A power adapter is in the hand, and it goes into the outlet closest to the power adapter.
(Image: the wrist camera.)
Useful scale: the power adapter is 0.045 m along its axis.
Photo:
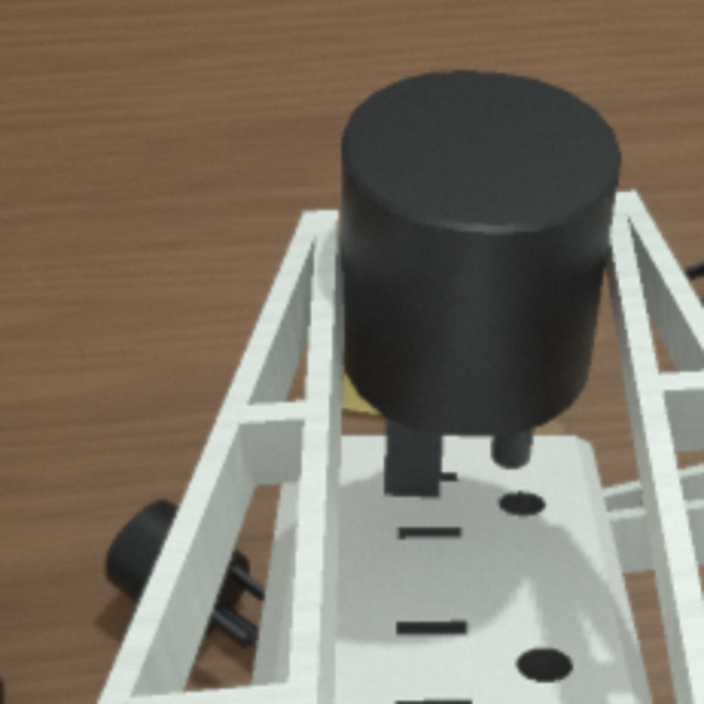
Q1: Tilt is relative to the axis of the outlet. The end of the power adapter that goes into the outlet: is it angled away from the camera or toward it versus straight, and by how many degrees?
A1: Away from the camera, 19.8°
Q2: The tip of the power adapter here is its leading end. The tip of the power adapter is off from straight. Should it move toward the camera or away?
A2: toward
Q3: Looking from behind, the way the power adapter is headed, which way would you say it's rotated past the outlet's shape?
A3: Clockwise.
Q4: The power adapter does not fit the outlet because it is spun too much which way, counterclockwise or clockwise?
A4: clockwise
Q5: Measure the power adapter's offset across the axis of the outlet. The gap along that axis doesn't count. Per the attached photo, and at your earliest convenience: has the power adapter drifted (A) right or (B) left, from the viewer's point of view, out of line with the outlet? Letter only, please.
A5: B
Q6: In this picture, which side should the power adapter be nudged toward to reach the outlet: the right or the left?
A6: It should be nudged toward the right.
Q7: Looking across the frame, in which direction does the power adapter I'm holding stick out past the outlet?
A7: To the left.
